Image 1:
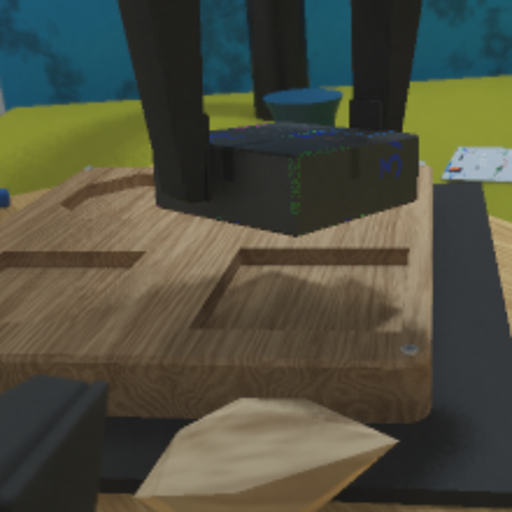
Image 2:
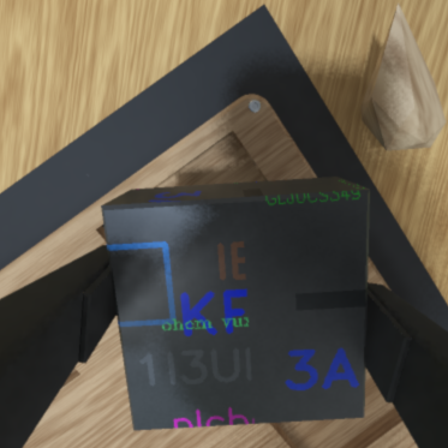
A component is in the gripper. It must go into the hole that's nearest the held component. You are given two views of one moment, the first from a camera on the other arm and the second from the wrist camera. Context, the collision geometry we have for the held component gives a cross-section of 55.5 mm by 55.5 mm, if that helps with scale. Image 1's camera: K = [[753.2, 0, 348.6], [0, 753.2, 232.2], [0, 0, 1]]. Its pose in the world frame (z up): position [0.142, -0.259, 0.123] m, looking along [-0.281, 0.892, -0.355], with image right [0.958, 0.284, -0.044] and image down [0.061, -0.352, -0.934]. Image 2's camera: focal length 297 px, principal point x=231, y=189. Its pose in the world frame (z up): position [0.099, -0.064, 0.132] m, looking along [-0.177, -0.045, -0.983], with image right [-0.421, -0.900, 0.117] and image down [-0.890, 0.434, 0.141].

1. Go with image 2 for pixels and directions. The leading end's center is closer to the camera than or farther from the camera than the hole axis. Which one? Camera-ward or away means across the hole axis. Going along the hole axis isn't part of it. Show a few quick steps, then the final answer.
Image 2: leading end at x=239, y=276, hole at x=214, y=244
Image 1: leading end at x=289, y=205, hole at x=310, y=284
Let g be the gap along the axis, d the offset away from image 2's camera, and s the offset to the right in image 2
s ≈ 5.4 mm
In image 2 it looks 10.5 mm out along the axis: 0.32 g + 0.94 d - 0.07 s = 10.5
In image 1 it looks 24.1 mm out along the axis: 0.91 g + 0.22 d - 0.35 s = 24.1
Solving: g = 28.1 mm, d = 2.0 mm
Answer: Farther

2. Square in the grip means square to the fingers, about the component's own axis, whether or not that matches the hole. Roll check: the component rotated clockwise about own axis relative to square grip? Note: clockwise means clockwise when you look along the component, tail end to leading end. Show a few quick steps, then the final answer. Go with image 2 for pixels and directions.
Across its leading end, its midline runs from x=146, y=282 to x=332, y=271
Square in the fingers, that would run from x=146, y=263 to x=330, y=289
So it's rolled about 12° counterclockwise
Answer: No

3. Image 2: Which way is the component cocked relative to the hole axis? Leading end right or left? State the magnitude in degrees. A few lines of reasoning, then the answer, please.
Leading end at x=239, y=276
20 mm back along its center line: x=242, y=318
If it were straight, that would be at x=252, y=315
The difference has a component of 10.7 px left
At about 4.49 px/mm, that's 10.7 / 4.49 = 2.4 mm
Its tail end leans asin(2.4 / 20) = 7° that way, so its leading end points right
Answer: Right, 7°

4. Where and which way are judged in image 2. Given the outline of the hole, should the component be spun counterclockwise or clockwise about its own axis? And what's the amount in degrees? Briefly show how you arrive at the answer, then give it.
Across its leading end, its midline runs from x=146, y=282 to x=332, y=271
Matched to the hole, that would run from x=165, y=325 to x=318, y=225
So it's rolled about 32° clockwise
Answer: Counterclockwise, 32°

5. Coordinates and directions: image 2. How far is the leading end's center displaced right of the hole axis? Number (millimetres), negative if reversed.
5.4

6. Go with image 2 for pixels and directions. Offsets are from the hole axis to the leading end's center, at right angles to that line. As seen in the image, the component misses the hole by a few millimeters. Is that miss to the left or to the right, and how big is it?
To the right, 5.4 mm
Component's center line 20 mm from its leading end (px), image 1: x=288, y=138
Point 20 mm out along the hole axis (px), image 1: x=306, y=225
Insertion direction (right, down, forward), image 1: [0.04, 0.93, 0.35]
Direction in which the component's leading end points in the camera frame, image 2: [0.00, -0.18, 0.98]
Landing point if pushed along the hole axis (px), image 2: x=229, y=245
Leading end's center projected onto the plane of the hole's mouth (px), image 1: x=295, y=290
